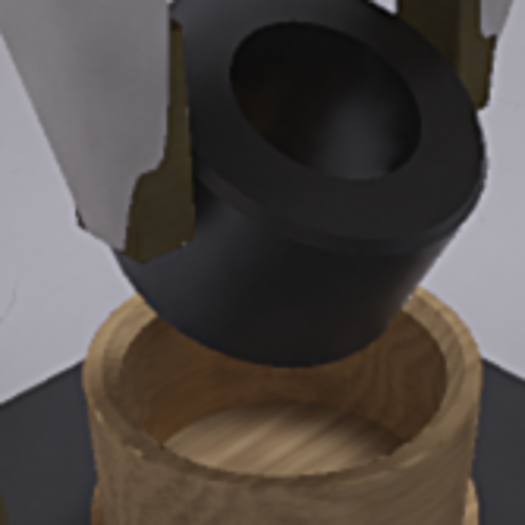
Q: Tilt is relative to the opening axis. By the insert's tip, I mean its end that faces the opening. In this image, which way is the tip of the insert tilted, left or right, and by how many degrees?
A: Left, 19 degrees
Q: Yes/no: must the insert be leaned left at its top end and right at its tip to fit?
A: yes
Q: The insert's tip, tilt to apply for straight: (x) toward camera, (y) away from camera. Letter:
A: x
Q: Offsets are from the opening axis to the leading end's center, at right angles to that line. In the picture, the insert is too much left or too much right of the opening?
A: Too much left
